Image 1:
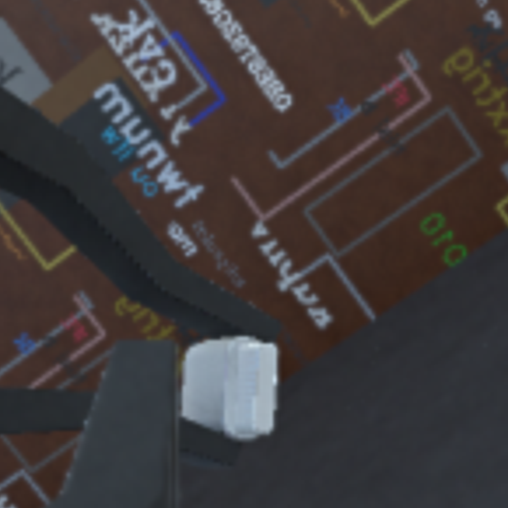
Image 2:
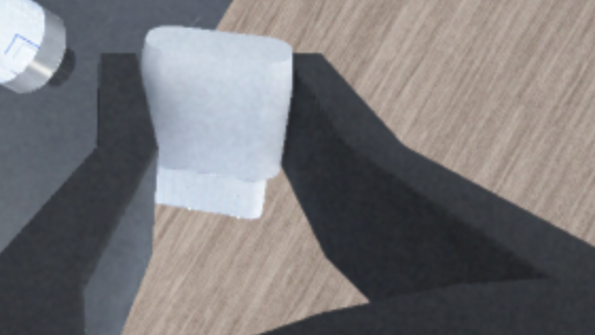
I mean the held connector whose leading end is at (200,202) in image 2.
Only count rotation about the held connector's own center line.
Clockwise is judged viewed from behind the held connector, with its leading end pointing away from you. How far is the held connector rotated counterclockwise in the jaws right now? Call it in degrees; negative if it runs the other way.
-17

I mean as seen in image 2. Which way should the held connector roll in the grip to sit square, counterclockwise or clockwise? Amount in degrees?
counterclockwise, 17 deg

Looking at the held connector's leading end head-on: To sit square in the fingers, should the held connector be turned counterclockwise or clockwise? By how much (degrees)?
clockwise, 17 deg

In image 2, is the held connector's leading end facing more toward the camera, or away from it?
away

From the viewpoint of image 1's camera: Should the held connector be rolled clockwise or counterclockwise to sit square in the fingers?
clockwise
